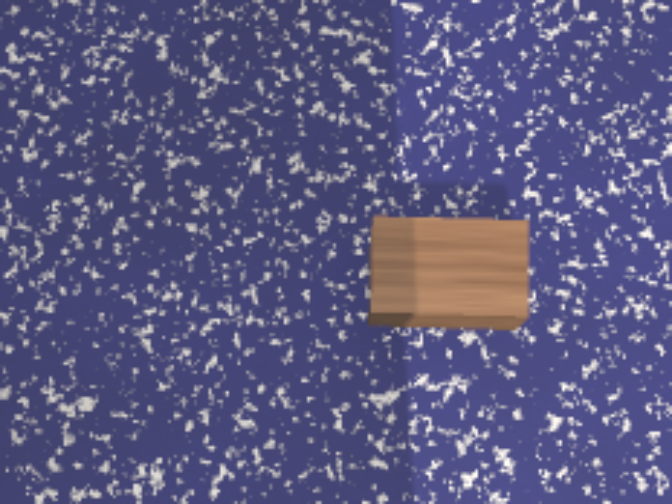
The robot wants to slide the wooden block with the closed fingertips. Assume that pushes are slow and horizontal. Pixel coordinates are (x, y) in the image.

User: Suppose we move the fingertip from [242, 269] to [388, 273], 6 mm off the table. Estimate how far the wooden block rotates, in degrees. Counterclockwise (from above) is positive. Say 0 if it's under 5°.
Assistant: 0

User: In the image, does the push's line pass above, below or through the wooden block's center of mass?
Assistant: Through it

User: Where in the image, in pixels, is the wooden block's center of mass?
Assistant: [446, 274]

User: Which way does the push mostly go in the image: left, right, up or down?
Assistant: right
